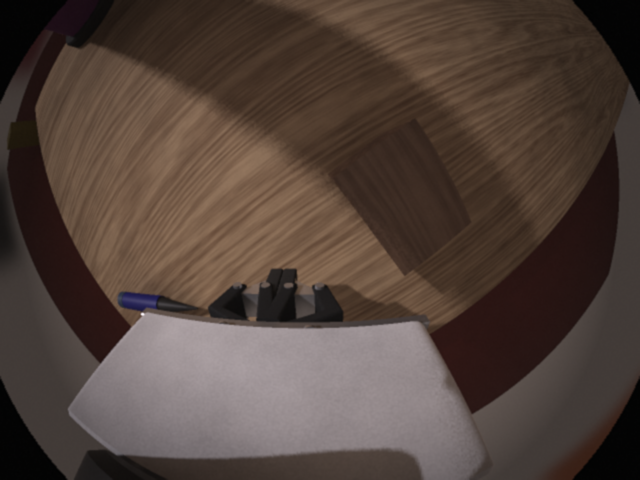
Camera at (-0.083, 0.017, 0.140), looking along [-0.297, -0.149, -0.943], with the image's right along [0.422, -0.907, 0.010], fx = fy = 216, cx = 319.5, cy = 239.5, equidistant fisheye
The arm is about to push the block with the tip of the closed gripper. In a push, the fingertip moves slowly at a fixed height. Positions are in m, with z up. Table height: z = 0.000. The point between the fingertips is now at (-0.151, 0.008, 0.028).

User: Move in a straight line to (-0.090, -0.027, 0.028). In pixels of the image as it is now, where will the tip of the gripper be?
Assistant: (386, 216)

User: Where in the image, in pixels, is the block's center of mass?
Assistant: (395, 194)

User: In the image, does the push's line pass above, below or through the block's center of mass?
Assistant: Below it

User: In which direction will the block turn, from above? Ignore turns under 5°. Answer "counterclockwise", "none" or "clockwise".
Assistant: counterclockwise

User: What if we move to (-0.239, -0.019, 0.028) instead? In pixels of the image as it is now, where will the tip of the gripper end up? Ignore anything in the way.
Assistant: (279, 371)

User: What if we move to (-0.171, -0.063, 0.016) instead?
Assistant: (365, 326)

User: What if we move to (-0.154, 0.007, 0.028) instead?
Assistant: (284, 286)
